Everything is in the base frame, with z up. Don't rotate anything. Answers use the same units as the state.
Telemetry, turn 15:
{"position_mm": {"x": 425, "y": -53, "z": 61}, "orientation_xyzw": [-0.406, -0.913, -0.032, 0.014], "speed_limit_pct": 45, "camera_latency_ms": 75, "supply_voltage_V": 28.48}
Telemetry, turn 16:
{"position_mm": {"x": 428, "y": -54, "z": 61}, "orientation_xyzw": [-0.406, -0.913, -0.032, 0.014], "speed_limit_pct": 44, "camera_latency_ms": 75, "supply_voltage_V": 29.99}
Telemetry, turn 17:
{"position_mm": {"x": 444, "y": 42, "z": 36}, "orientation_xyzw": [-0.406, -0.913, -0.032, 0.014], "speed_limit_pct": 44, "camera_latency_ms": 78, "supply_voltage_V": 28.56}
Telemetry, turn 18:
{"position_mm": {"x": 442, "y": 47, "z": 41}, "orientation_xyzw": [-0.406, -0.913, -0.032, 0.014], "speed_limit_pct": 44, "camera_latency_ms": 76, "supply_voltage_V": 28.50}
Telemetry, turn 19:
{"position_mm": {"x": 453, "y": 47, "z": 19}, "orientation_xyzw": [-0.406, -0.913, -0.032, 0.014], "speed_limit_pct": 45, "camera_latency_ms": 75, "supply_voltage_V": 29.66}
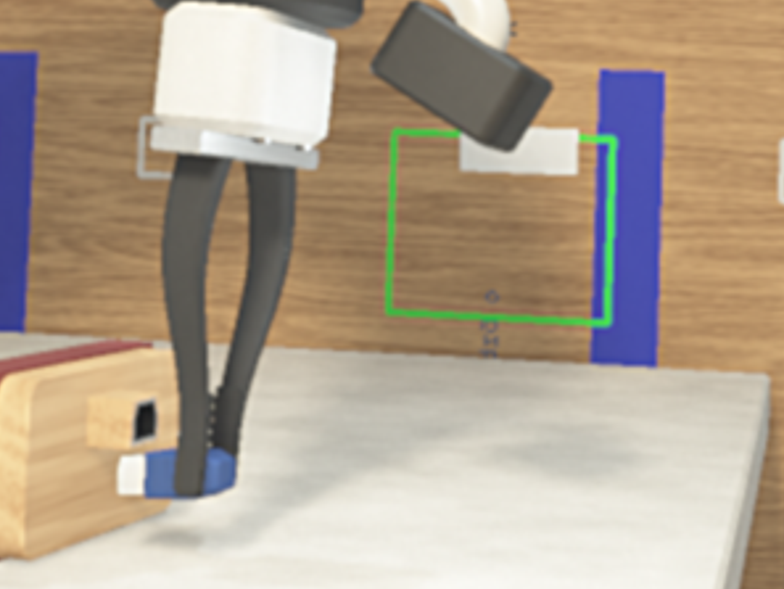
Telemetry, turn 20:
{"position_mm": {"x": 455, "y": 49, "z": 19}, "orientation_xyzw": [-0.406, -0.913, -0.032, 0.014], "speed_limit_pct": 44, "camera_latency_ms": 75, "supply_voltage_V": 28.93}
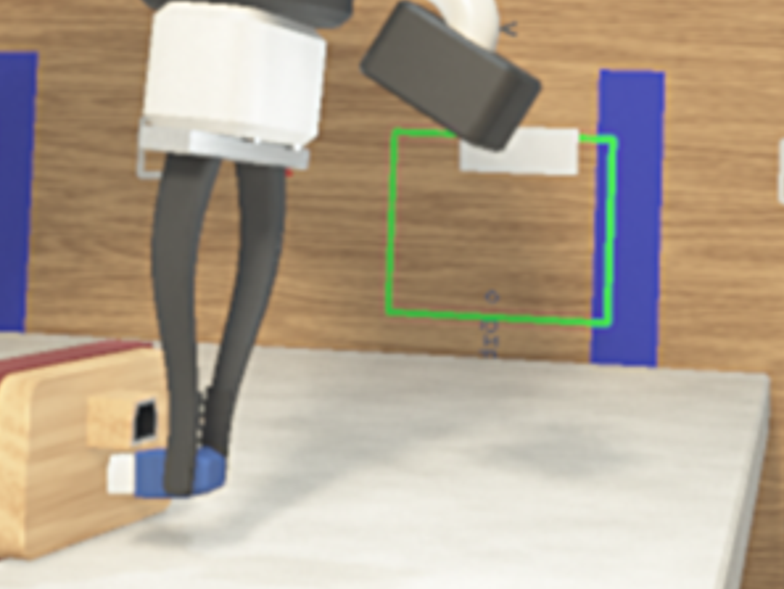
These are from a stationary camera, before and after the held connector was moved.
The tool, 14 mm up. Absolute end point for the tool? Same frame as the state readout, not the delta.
{"x": 455, "y": 49, "z": 33}
